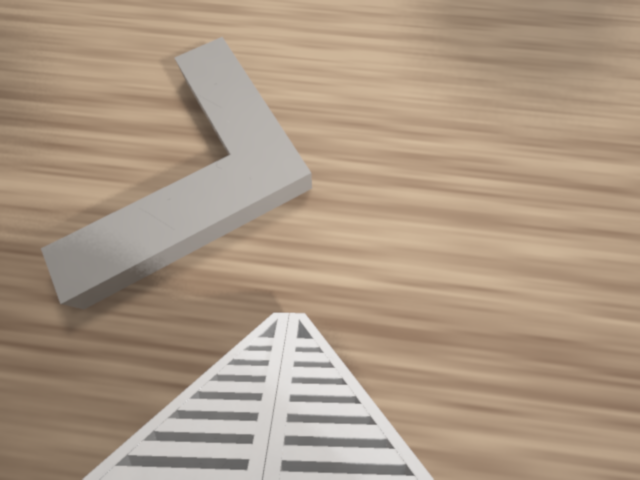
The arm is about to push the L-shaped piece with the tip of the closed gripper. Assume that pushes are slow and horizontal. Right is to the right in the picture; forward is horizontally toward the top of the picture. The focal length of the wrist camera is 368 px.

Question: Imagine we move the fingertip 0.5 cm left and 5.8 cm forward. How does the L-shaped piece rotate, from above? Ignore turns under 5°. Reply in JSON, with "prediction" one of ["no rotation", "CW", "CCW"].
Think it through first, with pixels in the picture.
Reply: The push goes from [289, 329] to [279, 152].
In the picture, it goes mostly up.
The center of mass is at [203, 171].
The push's line passes right of the center of mass.
Pushing up, right of the center of mass, turns it counterclockwise.
Answer: {"prediction": "CCW"}

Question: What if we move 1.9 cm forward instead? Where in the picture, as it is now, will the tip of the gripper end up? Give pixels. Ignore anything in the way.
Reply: [291, 264]

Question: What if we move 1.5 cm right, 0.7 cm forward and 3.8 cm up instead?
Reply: [350, 272]
